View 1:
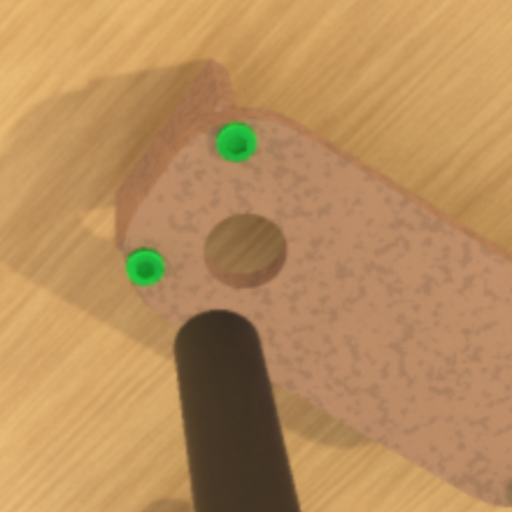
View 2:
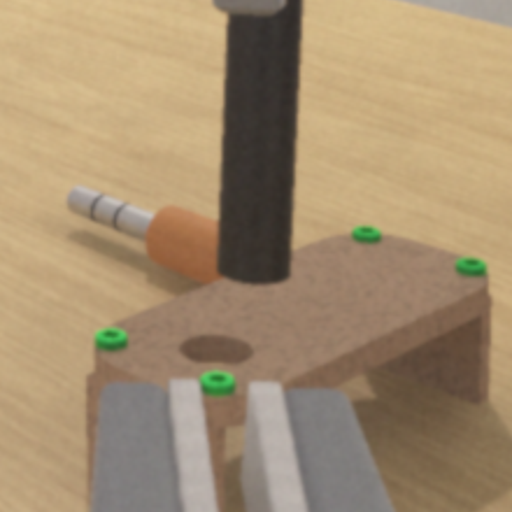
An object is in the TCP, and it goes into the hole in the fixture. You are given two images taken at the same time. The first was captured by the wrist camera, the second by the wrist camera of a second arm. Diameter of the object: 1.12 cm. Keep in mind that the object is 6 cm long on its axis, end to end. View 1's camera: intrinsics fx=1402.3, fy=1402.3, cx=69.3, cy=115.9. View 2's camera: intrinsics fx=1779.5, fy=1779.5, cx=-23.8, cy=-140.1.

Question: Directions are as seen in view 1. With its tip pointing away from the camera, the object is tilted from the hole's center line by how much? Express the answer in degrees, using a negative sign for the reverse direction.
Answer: -2
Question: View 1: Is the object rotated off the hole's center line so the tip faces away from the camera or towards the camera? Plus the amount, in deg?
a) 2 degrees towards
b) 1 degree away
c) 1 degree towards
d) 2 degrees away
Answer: a
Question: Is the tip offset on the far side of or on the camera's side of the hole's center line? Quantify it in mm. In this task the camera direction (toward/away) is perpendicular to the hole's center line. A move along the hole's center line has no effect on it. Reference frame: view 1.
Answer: 5 mm to the far side
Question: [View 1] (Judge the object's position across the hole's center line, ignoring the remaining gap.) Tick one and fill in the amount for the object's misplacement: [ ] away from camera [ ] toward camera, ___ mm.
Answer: Away from camera, 5 mm
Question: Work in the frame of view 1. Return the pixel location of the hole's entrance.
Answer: (245, 251)
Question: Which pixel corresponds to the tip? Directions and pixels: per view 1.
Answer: (217, 347)
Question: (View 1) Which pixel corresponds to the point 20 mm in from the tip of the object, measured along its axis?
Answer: (234, 440)
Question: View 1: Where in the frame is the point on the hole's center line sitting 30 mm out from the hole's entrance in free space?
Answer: (267, 365)
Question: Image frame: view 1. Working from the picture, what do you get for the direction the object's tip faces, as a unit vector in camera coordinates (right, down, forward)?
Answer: [0.00, -0.38, 0.93]
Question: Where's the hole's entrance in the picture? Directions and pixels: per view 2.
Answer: (216, 349)
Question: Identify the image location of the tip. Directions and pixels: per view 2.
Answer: (253, 271)
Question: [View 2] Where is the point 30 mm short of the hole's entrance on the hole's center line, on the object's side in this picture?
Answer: (217, 164)
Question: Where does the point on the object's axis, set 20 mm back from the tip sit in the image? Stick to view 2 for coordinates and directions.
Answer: (259, 142)
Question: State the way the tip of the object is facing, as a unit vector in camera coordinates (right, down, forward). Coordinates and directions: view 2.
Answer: [-0.02, 0.99, 0.13]
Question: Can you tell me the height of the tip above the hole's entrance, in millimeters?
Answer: 15
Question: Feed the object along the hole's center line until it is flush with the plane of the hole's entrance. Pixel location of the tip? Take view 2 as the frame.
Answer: (252, 366)
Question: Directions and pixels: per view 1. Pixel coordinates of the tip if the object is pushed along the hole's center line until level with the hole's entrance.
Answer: (209, 291)
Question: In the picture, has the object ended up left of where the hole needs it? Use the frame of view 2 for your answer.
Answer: No
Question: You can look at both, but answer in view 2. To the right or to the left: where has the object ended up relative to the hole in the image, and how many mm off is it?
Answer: To the right, 6 mm
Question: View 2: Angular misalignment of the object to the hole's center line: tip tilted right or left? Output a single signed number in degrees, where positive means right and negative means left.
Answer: -2
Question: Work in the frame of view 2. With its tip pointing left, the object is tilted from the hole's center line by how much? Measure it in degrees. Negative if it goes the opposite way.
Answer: 2
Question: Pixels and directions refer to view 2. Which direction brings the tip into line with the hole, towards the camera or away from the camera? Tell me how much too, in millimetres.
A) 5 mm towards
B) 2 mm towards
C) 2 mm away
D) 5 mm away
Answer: D
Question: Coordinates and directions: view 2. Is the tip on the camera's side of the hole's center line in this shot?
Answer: Yes
